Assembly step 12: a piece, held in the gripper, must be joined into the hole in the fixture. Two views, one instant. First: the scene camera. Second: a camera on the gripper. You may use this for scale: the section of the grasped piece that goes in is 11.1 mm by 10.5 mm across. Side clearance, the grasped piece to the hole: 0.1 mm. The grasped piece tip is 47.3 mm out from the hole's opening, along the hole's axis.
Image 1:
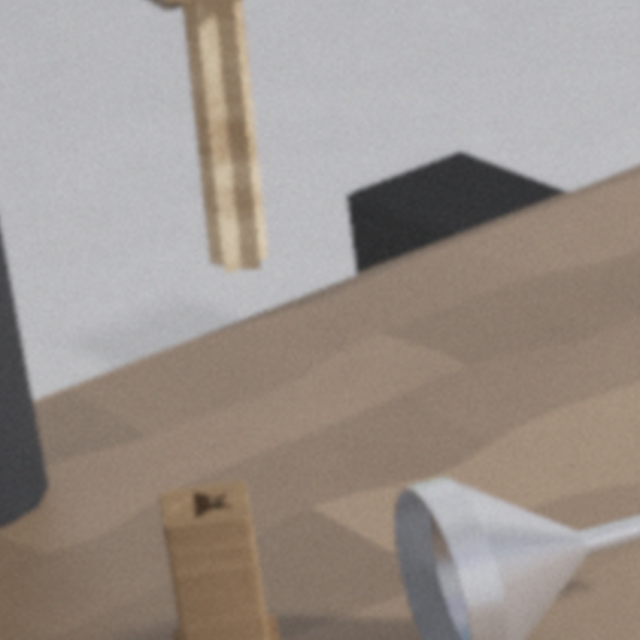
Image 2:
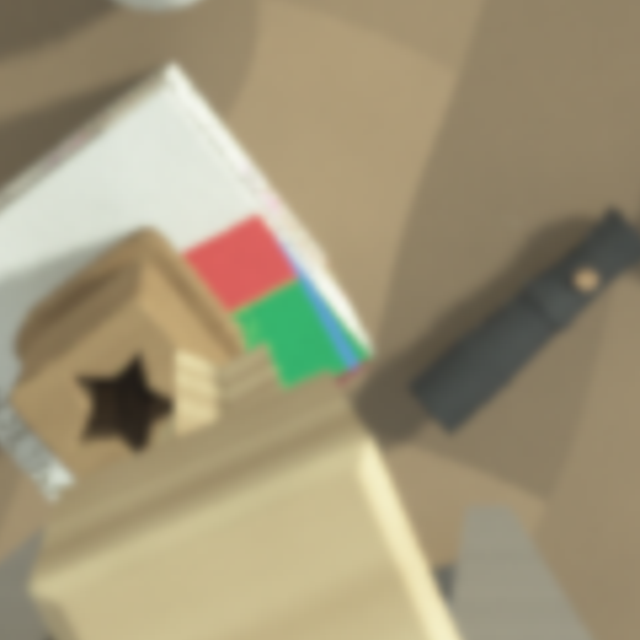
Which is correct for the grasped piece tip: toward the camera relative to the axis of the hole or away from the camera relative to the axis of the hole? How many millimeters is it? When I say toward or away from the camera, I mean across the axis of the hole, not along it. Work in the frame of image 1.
away, 2 mm
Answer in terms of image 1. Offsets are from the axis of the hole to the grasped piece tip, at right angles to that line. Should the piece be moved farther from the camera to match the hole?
No
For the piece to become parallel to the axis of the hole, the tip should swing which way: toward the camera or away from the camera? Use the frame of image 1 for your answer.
away
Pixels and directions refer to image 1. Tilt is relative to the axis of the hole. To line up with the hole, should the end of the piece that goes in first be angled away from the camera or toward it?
away
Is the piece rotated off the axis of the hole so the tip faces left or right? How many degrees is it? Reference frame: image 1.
left, 2 degrees
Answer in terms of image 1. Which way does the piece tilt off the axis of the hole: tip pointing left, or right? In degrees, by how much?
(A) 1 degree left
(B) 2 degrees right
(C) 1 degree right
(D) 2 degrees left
D
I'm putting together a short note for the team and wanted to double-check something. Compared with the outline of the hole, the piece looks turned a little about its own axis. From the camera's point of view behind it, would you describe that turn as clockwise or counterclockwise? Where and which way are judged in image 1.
Clockwise
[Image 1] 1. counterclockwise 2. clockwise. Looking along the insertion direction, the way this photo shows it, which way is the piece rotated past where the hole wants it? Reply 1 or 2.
2
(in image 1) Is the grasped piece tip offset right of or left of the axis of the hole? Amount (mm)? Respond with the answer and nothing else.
right, 13 mm
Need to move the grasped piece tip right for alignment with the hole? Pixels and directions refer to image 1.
no
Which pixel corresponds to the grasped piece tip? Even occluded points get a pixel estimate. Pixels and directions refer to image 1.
(240,263)
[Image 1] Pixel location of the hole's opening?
(204,502)
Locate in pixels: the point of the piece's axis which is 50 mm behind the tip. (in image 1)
(213,4)
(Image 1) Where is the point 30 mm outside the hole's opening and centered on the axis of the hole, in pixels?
(182,361)
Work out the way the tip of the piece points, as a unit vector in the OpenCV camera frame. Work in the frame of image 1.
[0.06, 0.90, 0.44]
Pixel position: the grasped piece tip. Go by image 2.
(226,406)
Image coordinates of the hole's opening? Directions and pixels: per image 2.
(123,408)
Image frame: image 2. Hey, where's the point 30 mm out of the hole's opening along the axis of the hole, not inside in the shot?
(111,478)
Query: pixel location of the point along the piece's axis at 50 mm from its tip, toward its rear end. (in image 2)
(251,543)
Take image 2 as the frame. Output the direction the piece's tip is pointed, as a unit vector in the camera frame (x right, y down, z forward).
[-0.22, -0.15, 0.96]
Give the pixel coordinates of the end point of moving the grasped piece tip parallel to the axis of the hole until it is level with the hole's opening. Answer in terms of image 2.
(217,313)
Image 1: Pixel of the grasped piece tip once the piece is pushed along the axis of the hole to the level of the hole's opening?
(272,488)
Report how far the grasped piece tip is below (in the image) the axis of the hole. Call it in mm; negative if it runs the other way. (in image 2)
-9
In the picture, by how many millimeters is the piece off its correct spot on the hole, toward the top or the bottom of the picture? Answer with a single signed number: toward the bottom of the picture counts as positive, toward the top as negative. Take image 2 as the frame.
-9 mm
